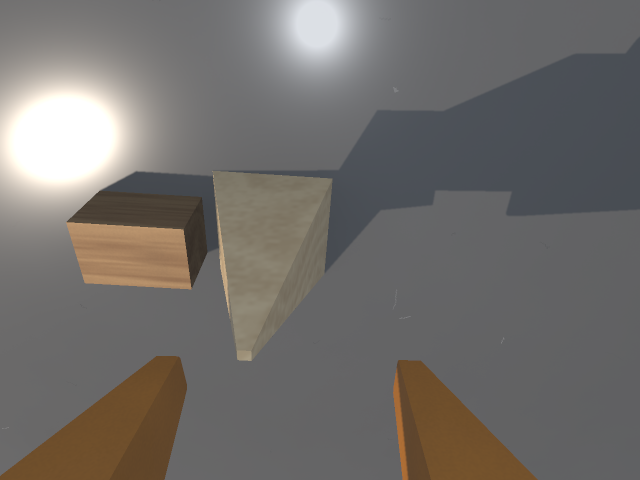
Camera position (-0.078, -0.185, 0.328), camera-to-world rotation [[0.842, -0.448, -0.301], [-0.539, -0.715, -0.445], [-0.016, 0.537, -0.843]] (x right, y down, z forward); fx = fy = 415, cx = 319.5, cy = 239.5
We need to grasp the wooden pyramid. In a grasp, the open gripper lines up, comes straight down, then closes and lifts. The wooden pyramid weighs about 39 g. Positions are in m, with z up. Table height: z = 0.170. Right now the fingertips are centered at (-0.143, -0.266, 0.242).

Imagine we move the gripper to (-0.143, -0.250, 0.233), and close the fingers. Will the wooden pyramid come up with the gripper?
Yes
